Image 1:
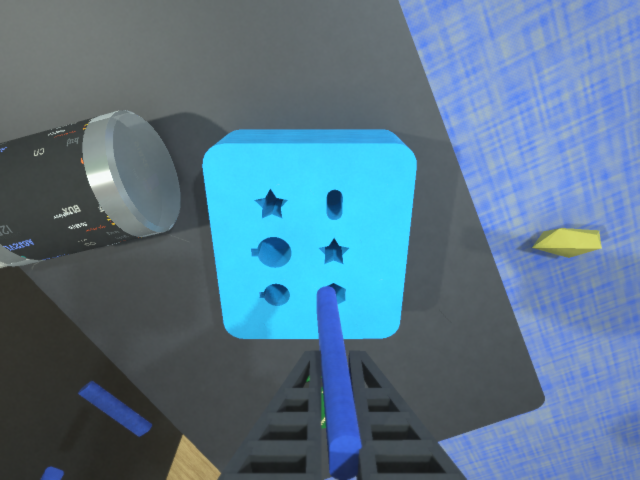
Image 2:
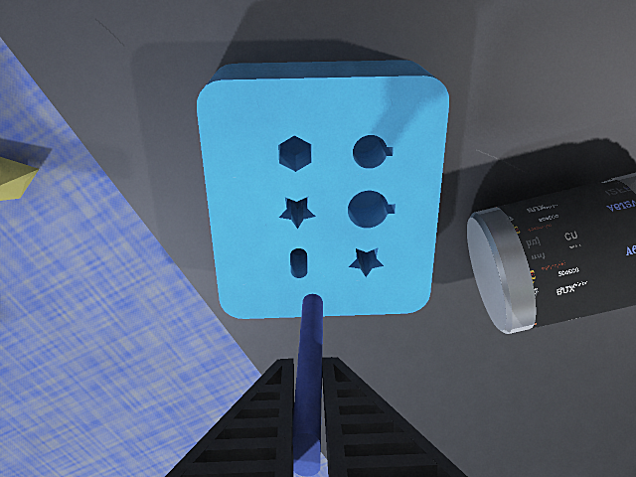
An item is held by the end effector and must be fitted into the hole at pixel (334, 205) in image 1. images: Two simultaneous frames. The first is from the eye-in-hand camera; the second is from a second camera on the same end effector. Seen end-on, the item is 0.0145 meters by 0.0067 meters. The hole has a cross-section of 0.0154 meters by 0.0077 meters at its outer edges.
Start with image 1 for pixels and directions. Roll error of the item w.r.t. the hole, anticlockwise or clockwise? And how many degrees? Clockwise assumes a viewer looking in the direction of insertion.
0 degrees

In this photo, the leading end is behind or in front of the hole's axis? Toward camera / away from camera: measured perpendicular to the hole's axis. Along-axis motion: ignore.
behind

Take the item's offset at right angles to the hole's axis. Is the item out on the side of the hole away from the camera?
Yes

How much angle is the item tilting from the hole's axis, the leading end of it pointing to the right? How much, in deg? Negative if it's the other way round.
-3

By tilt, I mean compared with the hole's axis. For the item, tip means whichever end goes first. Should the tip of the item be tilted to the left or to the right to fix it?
The tip should be tilted to the right.
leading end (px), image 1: (326, 303)
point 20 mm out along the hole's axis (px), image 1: (336, 221)
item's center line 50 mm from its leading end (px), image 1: (341, 427)
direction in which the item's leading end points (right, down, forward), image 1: [-0.06, -0.42, 0.90]
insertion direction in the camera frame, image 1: [0.00, -0.42, 0.91]
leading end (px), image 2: (312, 312)
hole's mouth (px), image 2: (298, 263)
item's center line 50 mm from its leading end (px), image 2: (307, 429)
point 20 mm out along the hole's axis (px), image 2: (299, 287)
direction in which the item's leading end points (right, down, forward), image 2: [0.02, -0.46, 0.89]
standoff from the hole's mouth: 0.0594 m
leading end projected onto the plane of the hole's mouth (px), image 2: (309, 232)
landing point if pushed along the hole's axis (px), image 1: (324, 234)
